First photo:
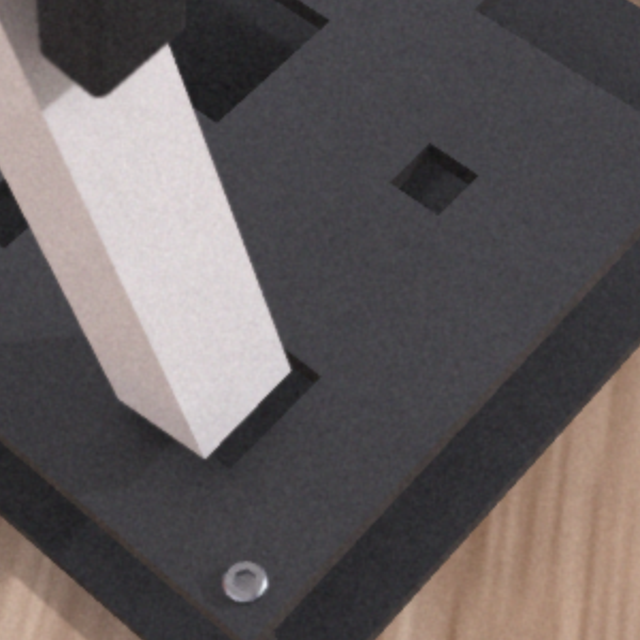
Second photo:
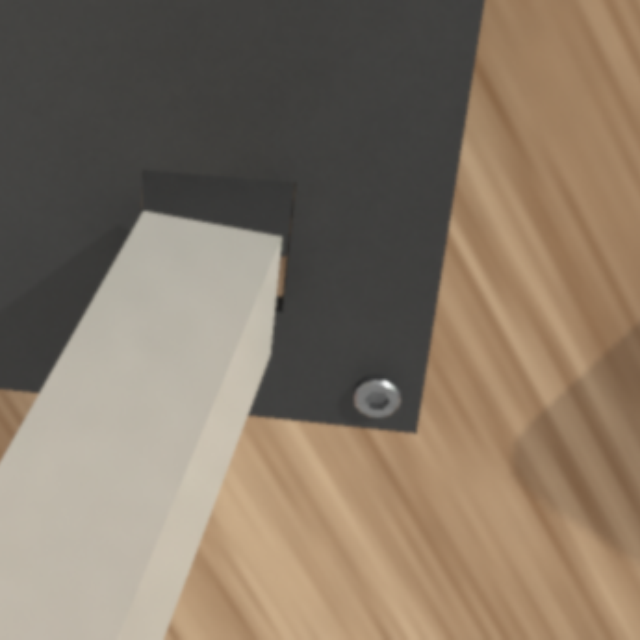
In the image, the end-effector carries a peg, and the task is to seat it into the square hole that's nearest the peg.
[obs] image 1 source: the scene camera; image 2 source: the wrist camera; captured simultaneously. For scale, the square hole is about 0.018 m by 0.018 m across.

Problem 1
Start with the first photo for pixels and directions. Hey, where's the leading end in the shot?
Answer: (204, 384)

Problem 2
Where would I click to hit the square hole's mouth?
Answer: (226, 383)

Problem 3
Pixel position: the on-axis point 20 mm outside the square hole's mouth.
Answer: (212, 306)

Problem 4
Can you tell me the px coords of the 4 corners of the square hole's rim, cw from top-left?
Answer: (131, 390), (223, 302), (321, 376), (229, 469)

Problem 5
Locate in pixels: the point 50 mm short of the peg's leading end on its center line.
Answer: (88, 124)

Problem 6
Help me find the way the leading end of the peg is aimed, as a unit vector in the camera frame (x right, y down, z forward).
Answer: [0.21, 0.62, 0.76]

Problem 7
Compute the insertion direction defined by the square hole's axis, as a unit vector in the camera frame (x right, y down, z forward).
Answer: [0.05, 0.53, 0.85]

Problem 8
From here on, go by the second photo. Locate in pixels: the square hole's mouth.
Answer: (213, 242)

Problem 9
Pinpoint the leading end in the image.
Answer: (207, 283)

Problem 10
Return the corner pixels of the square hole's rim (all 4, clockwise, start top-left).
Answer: (142, 169), (296, 182), (282, 312), (134, 298)

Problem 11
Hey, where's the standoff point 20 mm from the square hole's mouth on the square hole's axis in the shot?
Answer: (207, 333)

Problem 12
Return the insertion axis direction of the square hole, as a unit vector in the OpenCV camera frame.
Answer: [0.17, -0.43, 0.89]

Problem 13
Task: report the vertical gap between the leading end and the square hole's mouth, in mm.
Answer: 4.0 mm

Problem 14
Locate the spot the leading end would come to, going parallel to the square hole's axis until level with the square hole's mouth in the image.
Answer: (208, 265)

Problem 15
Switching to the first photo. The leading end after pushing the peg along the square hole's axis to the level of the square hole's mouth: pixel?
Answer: (207, 399)

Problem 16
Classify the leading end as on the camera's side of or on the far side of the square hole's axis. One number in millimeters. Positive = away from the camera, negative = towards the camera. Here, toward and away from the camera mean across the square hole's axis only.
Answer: -1.8

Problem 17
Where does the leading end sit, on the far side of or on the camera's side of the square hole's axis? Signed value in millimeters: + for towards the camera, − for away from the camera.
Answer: 1.8

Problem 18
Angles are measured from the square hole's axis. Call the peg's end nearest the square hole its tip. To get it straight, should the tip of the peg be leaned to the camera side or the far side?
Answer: Lean it 9° to the far side.

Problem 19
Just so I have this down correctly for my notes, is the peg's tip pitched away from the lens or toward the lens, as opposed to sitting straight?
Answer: Toward

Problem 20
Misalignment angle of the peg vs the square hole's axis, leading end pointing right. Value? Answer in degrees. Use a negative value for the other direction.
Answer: 8

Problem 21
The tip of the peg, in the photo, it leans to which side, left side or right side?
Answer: right
